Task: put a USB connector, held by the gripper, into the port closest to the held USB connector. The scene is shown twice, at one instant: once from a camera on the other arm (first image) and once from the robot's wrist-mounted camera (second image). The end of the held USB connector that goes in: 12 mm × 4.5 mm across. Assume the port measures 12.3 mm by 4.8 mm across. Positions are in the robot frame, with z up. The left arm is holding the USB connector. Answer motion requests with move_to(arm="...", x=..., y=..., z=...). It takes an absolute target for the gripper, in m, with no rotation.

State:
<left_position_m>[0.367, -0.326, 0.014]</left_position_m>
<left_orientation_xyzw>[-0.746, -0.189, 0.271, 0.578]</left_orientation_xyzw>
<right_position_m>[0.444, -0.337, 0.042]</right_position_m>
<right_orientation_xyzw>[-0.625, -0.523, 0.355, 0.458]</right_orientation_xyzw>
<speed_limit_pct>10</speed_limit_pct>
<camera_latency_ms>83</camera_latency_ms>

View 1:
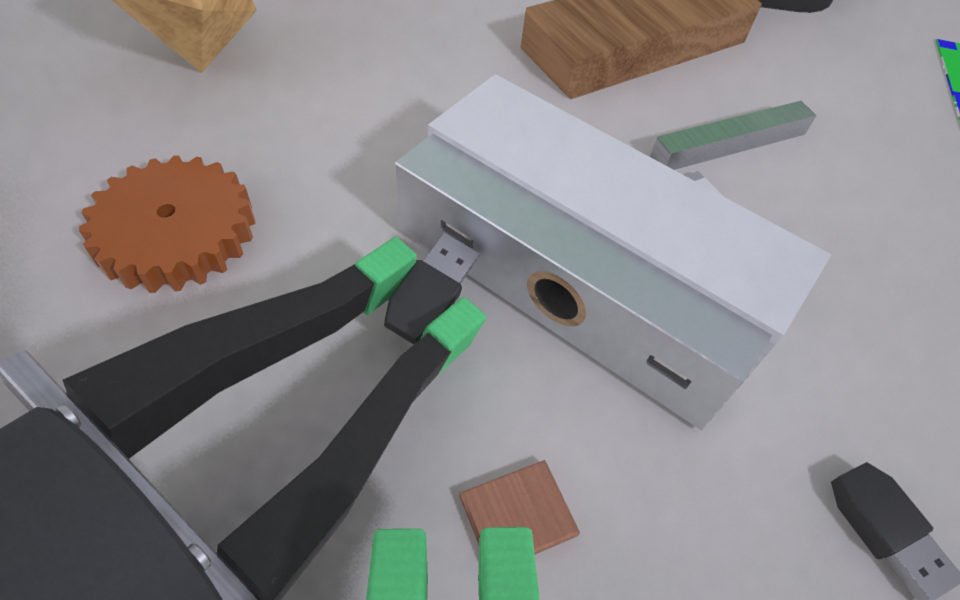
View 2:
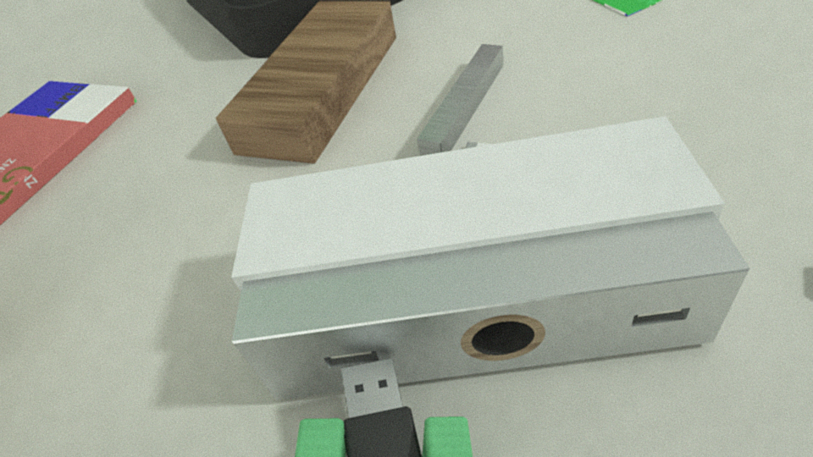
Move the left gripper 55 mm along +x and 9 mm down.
move_to(arm="left", x=0.422, y=-0.326, z=0.005)
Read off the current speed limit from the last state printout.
10%
